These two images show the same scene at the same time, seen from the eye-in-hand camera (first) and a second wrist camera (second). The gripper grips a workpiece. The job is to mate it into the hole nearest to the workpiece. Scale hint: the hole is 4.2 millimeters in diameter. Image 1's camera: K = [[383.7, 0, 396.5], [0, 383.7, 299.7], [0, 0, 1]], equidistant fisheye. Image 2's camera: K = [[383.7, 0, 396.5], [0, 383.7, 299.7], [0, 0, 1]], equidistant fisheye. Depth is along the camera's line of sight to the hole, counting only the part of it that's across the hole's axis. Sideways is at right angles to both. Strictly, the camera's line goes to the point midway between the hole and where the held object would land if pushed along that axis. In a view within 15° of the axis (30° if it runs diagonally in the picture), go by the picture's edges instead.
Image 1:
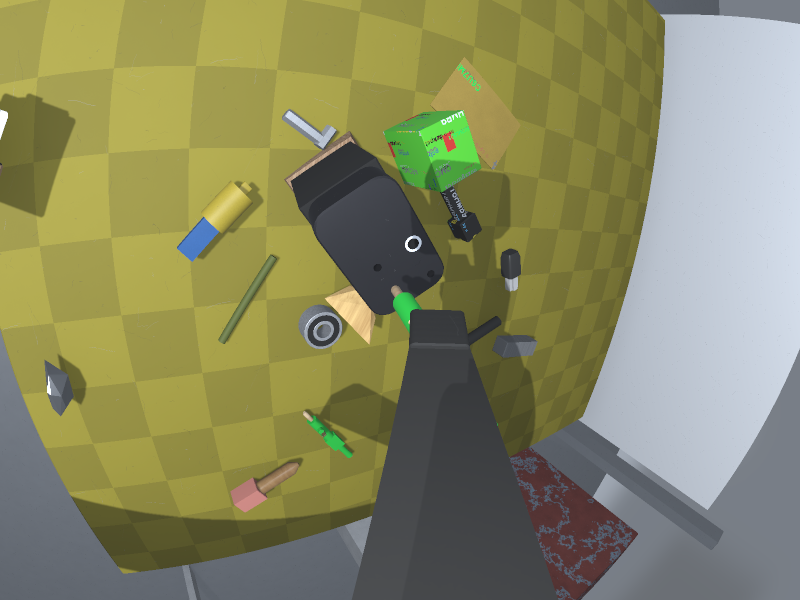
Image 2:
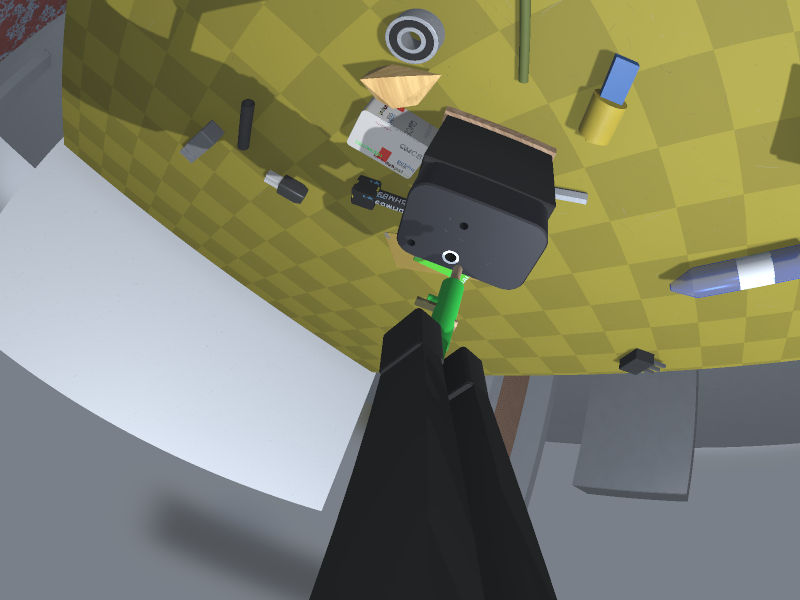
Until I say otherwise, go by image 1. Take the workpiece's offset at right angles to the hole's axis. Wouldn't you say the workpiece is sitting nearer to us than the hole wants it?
Yes
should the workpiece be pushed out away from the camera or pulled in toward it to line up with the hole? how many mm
pushed out away from the camera, 2.7 mm
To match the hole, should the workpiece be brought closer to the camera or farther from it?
Farther
